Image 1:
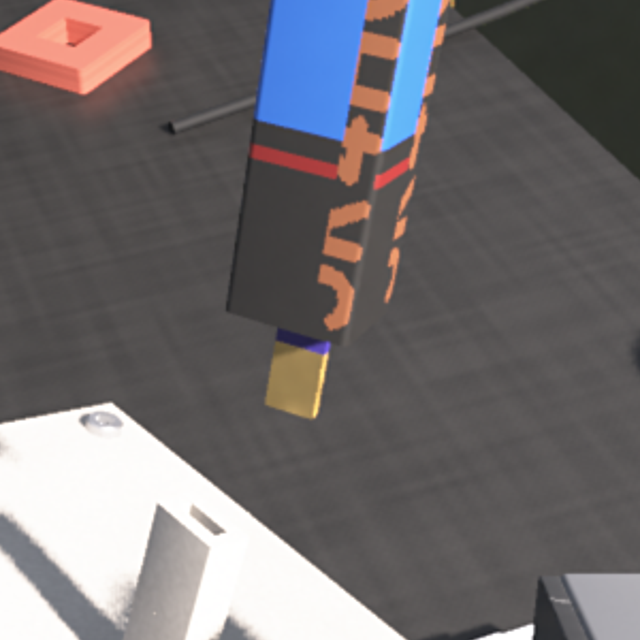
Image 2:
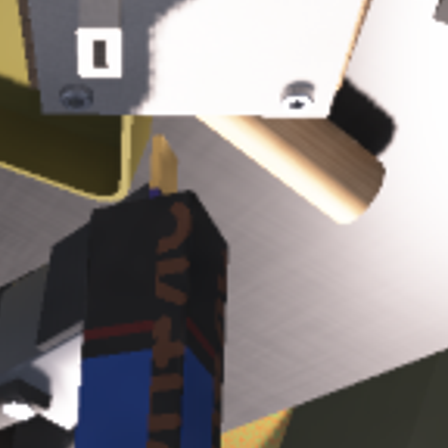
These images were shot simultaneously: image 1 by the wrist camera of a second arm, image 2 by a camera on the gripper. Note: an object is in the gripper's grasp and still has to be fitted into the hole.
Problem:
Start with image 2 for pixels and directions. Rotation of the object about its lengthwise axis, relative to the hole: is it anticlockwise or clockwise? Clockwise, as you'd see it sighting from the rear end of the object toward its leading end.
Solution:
anticlockwise

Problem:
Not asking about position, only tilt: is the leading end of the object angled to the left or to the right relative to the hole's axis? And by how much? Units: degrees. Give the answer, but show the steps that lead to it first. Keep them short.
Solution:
Leading end at (165,147)
30 mm back along its center line: (151,399)
If it were straight, that would be at (164,409)
The difference has a component of 13.5 px to the left
At about 9.55 px/mm, that's 13.5 / 9.55 = 1.4 mm
Its rear end leans asin(1.4 / 30) = 3° that way, so its leading end points to the right
Final answer: right, 3°

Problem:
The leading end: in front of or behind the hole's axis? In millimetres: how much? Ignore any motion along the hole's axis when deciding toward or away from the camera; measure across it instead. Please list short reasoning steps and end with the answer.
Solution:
Image 2: leading end at (165,147), hole at (99,53)
Image 1: leading end at (290,410), hole at (202,518)
Let g be the gap along the axis, d the offset away from image 2's camera, and s the offset to the right in image 2
s ≈ 7.4 mm
In image 2 it looks 9.2 mm out along the axis: 0.83 g + 0.56 d - 0.02 s = 9.2
In image 1 it looks 11.9 mm out along the axis: 0.85 g - 0.35 d + 0.39 s = 11.9
Solving: g = 10.9 mm, d = 0.6 mm
Final answer: behind, 0.6 mm

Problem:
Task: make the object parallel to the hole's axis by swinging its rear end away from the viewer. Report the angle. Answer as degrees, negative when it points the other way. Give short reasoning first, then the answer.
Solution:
If it were straight, the object would be seen about 60° from end-on
It's seen about 55° from end-on
Its rear end leans 60 - 55 = 5° toward the viewer, so its leading end points away from the viewer
Final answer: 5

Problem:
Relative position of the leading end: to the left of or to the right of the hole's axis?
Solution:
right

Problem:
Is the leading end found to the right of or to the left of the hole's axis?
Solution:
right
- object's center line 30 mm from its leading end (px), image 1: (346,90)
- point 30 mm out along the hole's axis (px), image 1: (281,223)
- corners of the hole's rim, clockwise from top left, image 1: (177,505), (191,501), (228,532), (214,536)
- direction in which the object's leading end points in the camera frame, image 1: [-0.13, 0.88, 0.46]
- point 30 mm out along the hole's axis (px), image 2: (96,309)
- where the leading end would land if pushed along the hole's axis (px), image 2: (166,57)
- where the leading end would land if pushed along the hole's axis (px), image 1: (262,506)

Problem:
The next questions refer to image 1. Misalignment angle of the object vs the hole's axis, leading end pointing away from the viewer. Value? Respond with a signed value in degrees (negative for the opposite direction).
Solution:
-1

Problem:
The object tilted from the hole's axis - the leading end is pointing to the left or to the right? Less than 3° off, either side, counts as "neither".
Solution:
right

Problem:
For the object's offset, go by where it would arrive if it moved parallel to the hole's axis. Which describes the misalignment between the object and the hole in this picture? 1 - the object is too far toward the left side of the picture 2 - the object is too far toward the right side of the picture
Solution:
2

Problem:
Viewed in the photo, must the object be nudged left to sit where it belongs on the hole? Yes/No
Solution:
Yes
